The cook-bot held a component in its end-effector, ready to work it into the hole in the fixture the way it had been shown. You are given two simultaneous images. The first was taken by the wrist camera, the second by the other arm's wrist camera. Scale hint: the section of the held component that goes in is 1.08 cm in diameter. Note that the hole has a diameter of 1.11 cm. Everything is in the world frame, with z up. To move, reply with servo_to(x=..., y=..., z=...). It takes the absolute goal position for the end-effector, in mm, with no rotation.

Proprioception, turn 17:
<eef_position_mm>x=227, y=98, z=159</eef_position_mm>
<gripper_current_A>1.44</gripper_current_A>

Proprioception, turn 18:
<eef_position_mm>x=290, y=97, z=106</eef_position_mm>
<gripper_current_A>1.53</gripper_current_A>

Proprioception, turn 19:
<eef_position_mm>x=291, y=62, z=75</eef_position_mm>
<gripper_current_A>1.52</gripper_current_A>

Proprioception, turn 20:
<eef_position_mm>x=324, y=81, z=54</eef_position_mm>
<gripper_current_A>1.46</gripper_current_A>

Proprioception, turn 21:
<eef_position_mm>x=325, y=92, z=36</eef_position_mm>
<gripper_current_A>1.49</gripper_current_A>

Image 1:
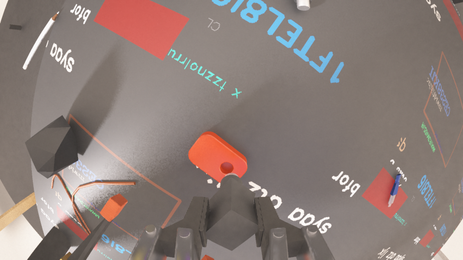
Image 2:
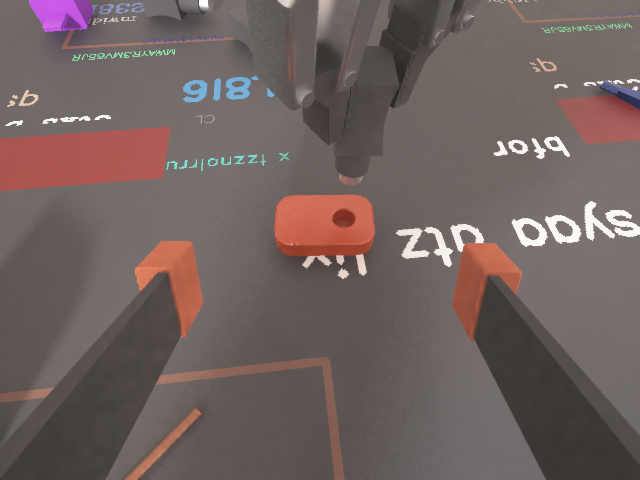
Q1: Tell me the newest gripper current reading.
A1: 1.49 A

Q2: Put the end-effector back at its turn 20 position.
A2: servo_to(x=324, y=81, z=54)

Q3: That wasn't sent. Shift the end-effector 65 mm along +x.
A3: servo_to(x=390, y=92, z=36)

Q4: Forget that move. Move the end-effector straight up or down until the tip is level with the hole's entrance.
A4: servo_to(x=325, y=92, z=13)
